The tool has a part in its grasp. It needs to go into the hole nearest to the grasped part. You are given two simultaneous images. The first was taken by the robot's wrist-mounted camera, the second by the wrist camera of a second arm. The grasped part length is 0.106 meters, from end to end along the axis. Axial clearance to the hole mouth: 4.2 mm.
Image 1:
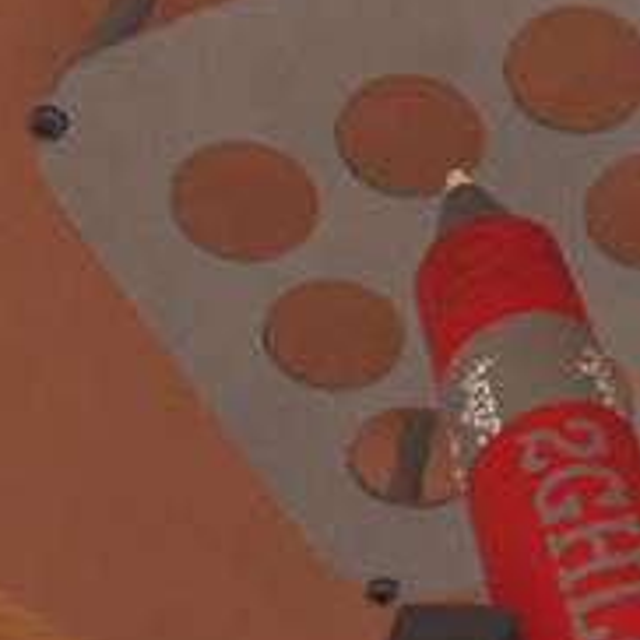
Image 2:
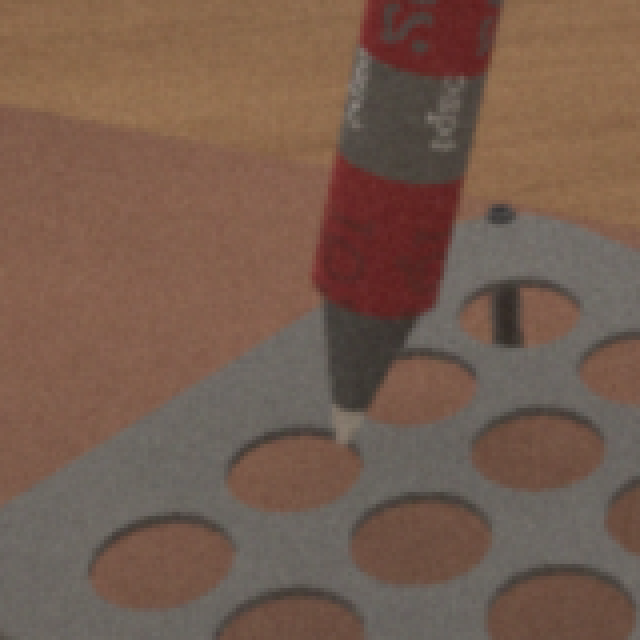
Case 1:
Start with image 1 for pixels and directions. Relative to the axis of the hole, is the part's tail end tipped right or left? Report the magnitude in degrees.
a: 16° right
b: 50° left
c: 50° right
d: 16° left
a
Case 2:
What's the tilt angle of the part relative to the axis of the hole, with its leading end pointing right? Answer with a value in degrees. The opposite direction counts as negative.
-16
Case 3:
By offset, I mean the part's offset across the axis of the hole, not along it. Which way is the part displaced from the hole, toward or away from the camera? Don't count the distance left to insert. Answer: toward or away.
away
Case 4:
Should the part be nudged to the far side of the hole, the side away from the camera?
No
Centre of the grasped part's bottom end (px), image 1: (456, 176)
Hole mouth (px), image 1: (410, 137)
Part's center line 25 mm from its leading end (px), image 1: (495, 294)
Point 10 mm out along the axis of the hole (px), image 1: (397, 182)
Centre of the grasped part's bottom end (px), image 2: (342, 440)
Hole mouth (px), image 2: (294, 468)
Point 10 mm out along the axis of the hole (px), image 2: (287, 404)
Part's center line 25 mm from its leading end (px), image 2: (379, 265)
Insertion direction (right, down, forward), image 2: [0.04, 0.91, 0.42]
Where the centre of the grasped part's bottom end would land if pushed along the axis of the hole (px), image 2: (345, 467)
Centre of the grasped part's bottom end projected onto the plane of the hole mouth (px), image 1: (460, 157)
